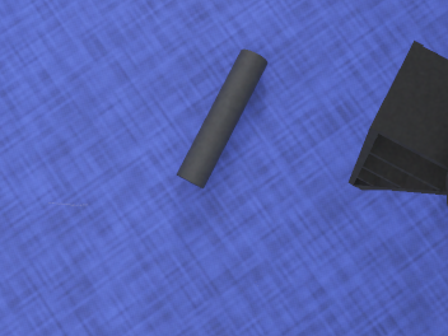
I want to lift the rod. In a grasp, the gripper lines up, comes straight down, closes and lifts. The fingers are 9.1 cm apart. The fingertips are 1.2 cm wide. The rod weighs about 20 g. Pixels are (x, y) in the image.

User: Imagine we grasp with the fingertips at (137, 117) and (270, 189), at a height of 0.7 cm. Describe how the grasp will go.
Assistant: It's held firmly, and lifts cleanly.
